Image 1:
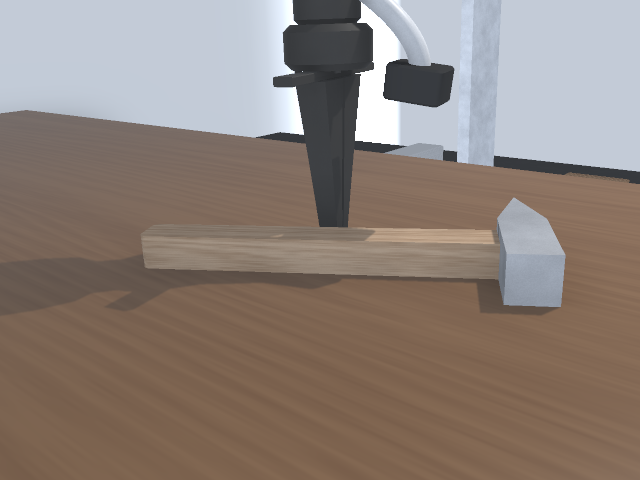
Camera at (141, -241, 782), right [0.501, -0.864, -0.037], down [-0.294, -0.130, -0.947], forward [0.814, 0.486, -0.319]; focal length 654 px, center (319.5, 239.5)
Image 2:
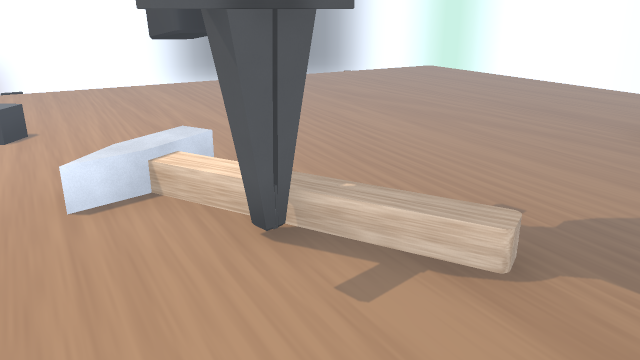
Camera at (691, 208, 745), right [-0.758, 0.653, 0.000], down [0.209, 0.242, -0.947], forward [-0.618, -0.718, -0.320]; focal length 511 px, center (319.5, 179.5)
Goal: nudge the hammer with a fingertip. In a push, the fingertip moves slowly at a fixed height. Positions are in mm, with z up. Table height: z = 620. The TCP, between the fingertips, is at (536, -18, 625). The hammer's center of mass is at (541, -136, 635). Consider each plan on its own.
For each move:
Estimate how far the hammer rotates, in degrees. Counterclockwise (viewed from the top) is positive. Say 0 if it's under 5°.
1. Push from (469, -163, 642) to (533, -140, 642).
0
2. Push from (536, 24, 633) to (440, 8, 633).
23
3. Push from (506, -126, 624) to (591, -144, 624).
-21
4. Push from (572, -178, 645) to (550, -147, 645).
0
